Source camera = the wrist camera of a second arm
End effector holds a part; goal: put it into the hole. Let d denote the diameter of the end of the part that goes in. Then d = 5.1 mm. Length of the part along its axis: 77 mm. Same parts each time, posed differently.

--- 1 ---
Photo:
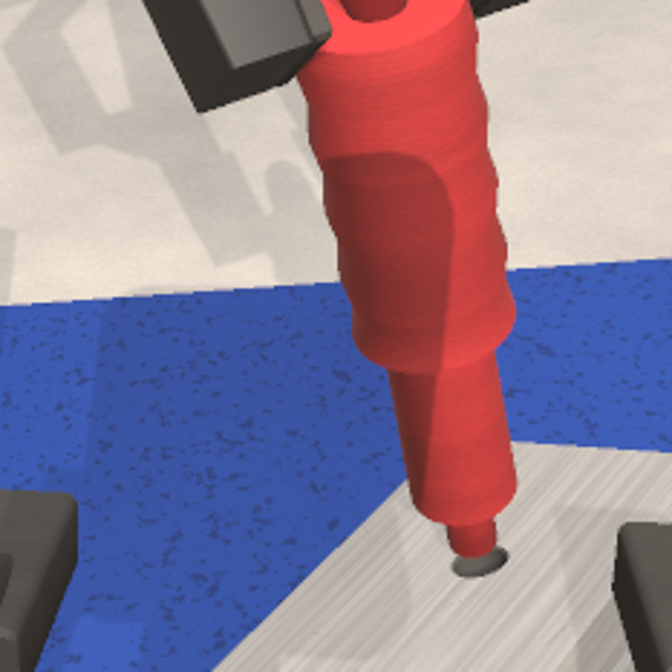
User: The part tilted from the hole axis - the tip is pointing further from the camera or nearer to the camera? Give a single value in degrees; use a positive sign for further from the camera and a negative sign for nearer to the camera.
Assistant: +17
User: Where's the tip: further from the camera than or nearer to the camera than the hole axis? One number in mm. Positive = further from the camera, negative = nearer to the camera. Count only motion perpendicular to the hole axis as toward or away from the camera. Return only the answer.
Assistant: -1.8
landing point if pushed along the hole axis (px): (481, 570)

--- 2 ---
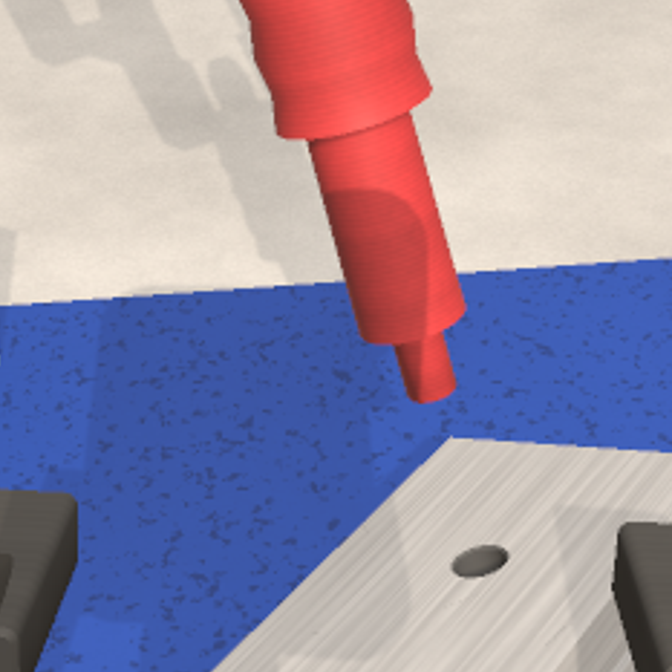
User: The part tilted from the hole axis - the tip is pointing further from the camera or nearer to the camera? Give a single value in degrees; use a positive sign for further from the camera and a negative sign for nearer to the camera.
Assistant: 0
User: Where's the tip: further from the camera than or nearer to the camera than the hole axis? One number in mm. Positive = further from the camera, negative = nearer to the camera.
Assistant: 0.0
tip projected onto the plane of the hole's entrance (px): (479, 561)

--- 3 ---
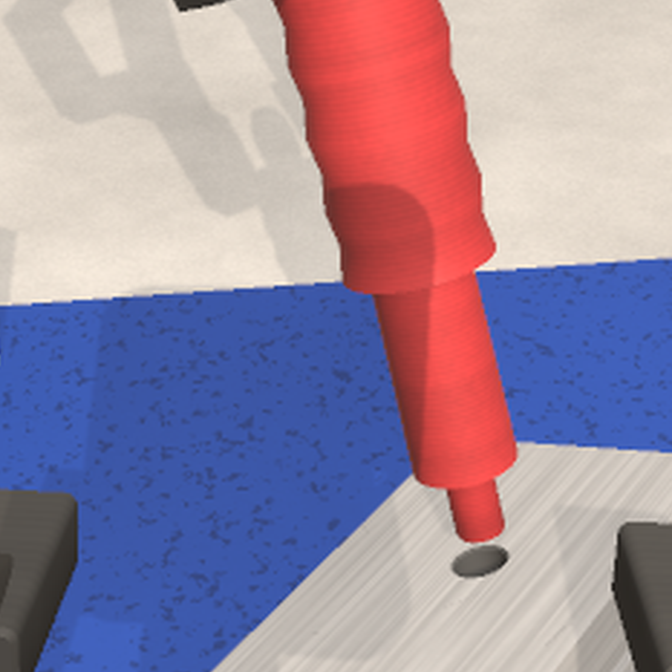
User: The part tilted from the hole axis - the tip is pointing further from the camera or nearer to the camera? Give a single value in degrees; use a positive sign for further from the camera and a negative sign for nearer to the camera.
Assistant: -1
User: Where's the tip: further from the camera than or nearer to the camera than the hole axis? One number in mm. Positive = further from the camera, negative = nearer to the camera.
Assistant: -2.3
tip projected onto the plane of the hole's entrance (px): (492, 570)

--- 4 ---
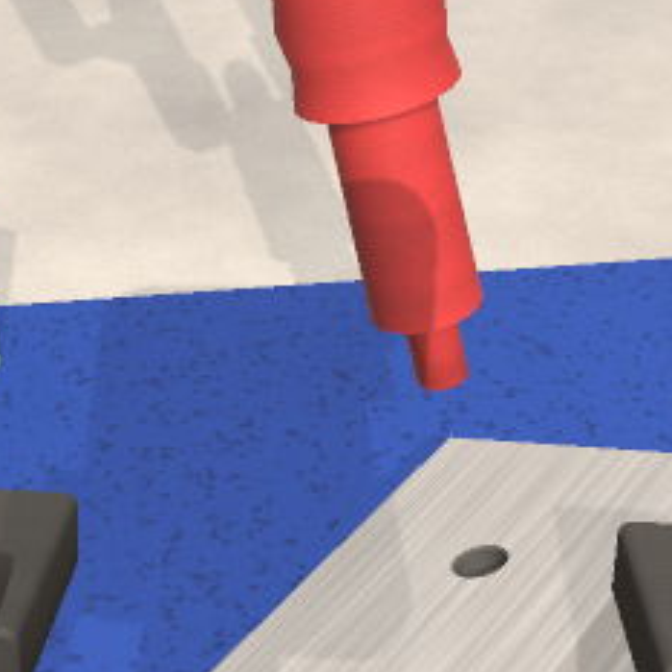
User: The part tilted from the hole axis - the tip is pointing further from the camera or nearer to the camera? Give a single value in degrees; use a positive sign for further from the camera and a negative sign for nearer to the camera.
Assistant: +5
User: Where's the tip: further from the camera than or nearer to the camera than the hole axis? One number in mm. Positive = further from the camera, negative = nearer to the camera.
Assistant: -4.1
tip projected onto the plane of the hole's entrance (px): (498, 578)

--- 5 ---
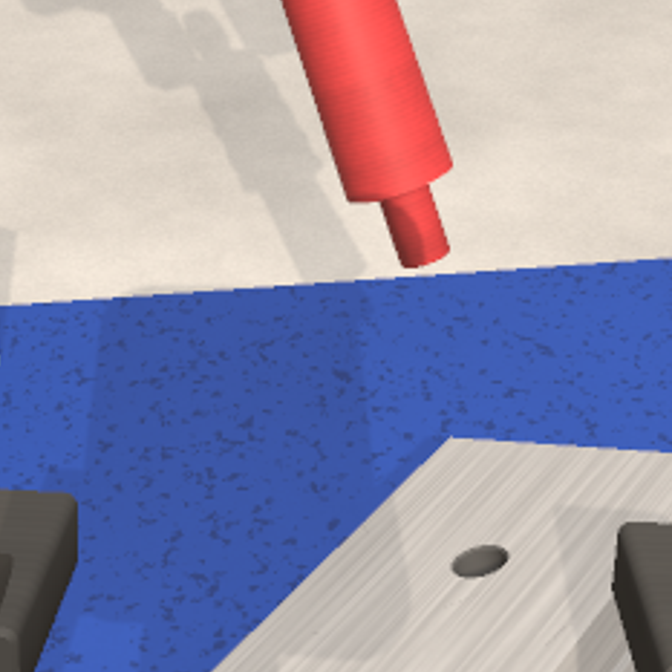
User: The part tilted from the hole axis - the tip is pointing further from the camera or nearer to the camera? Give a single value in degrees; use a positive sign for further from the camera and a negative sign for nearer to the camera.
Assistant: -5
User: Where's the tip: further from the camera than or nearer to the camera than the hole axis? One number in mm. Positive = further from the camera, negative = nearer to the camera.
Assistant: +1.5
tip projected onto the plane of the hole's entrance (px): (504, 547)
